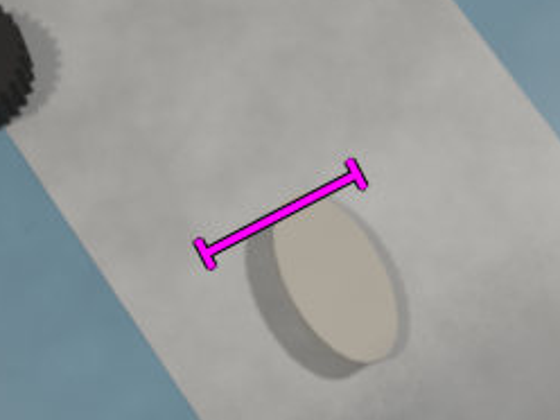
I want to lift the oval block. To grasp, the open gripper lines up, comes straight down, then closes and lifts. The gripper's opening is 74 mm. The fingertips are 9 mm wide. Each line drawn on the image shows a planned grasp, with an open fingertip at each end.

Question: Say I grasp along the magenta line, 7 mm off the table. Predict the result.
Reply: It slips out as the fingers close.
